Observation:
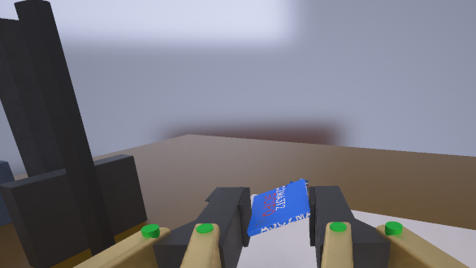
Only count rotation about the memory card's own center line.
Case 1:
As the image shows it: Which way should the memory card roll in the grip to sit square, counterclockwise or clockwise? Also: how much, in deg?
19° clockwise

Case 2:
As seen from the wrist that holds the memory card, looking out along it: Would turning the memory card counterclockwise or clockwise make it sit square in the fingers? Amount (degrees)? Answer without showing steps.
19° clockwise
